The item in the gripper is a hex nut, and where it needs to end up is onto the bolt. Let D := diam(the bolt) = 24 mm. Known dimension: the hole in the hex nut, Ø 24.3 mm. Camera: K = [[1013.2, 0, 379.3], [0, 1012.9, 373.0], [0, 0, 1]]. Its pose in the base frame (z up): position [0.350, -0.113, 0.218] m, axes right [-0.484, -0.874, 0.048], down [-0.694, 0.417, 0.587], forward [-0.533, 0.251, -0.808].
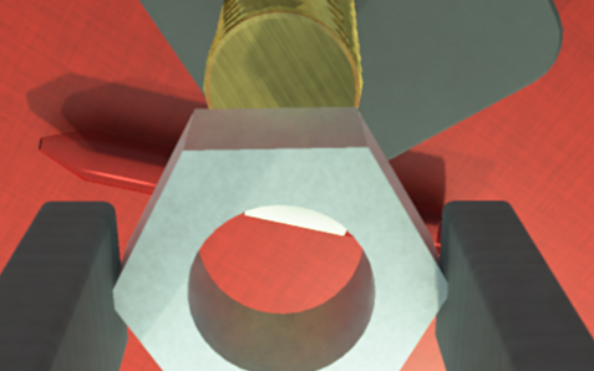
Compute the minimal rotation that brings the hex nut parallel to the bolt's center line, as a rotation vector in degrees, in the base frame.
[-6, -5, 0]
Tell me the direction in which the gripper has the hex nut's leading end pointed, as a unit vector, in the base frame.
[-0.09, 0.10, -0.99]
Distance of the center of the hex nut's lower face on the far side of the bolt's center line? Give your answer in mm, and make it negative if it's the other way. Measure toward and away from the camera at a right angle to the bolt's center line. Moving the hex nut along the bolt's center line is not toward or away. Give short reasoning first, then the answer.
Leading end at [281, 238], bolt at [283, 92]
Gap along the axis ≈ 14.8 mm
Pushed straight on, it lands at [284, 194]
Its miss has a component of 101.4 px farther from the camera
Scale that way ≈ 6.1 px/mm
Offset = 101.4 / 6.1 = 16.6 mm
So: 16.6
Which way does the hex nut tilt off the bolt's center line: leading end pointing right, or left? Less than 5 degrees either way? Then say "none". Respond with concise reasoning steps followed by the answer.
Leading end at [281, 238]
20 mm back along its center line: [282, 293]
If it were straight, that would be at [276, 311]
The difference has a component of 4.2 px right
At about 7.7 px/mm, that's 4.2 / 7.7 = 0.5 mm
Its tail end leans asin(0.5 / 20) = 1° that way, so its leading end points left
So: none
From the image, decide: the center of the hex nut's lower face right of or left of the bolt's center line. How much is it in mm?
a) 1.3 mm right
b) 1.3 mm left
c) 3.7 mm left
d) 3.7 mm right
a
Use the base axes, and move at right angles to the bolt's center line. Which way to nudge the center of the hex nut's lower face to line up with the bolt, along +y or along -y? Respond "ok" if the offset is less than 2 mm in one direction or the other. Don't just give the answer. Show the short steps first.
Move right ≈ -1.3 mm, along [-0.59, -0.81, 0.00]
Move farther from the camera ≈ -16.6 mm, along [-0.81, 0.59, 0.00]
y: -1.3 × -0.81 + -16.6 × 0.59 = -8.7 mm
So: -y
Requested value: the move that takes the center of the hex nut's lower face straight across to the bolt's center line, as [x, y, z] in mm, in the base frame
[14.2, -8.8, 0.0]
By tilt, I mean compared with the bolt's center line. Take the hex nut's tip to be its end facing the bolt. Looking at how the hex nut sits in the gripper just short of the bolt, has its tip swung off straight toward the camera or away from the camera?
Its tip has swung 8° away from the camera.
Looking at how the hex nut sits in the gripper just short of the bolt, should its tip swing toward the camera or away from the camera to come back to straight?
Its tip should swing 8° toward the camera.
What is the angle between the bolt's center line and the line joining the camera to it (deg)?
21 degrees
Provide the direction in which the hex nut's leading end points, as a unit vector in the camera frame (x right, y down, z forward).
[-0.09, -0.48, 0.87]
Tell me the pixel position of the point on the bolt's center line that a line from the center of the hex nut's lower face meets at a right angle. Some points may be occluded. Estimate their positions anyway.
[280, 131]
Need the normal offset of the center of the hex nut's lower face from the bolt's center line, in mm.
16.7 mm
